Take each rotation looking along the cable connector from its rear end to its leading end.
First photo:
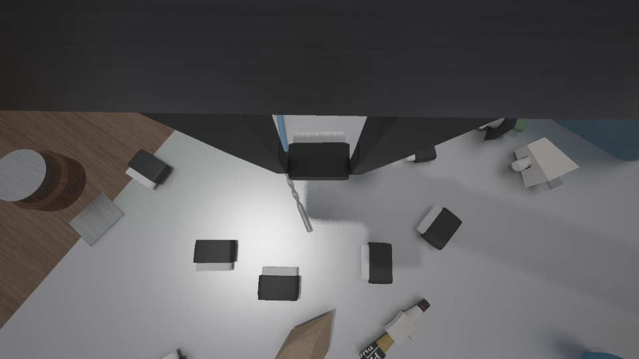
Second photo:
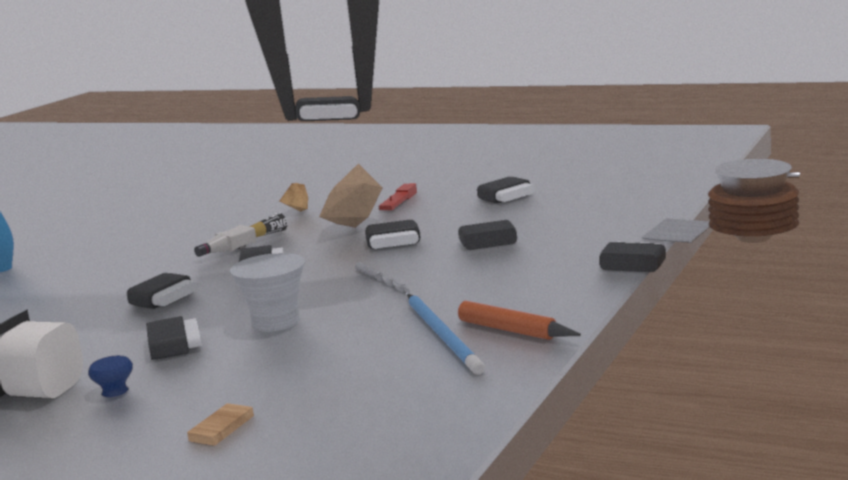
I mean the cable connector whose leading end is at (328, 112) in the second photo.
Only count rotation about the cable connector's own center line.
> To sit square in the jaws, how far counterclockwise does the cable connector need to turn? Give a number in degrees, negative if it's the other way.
-5

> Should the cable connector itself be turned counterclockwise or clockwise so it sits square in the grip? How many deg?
Clockwise, 5°
